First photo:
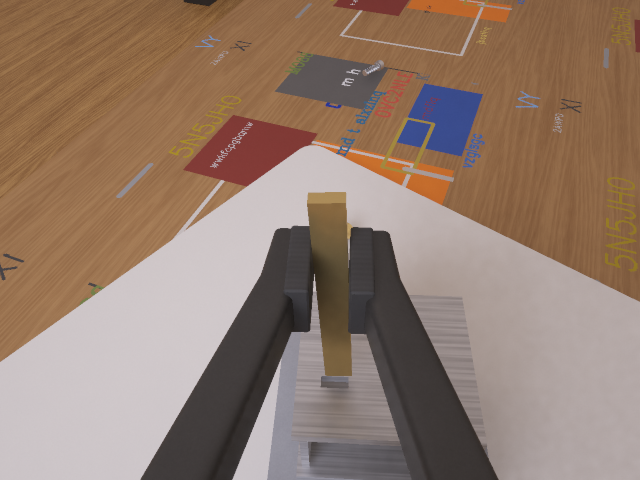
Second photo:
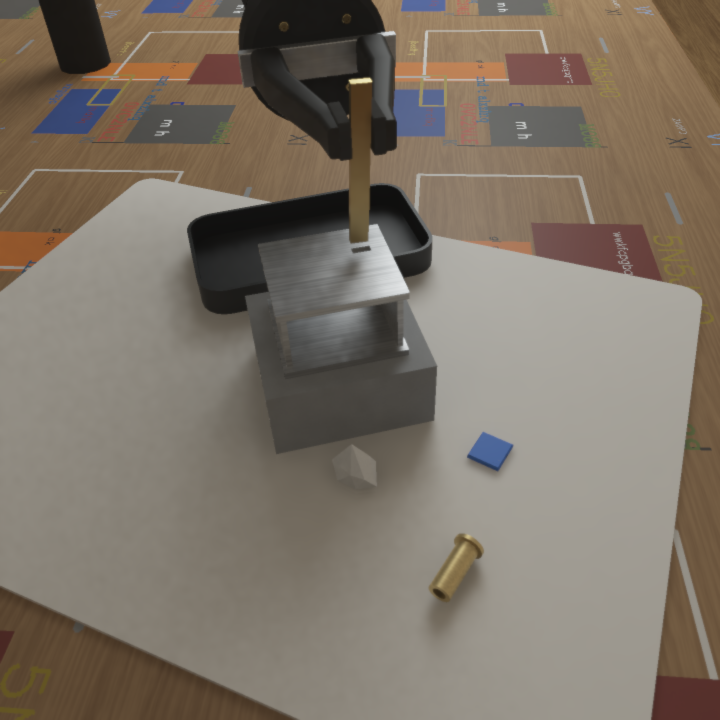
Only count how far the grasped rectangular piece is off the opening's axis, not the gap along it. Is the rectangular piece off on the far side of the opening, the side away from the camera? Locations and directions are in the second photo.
No
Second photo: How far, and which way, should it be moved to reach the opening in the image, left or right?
1.1 mm right
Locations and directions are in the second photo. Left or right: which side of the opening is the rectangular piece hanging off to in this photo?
left
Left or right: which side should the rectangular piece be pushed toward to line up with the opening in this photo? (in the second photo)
right
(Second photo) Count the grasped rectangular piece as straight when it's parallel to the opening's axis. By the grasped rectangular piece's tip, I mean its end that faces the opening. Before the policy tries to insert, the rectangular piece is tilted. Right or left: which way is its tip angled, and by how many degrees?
Left, 3 degrees
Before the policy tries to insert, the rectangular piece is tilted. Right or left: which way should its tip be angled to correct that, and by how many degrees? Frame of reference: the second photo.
Right, 3 degrees
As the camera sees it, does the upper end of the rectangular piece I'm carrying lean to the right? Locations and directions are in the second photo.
Yes
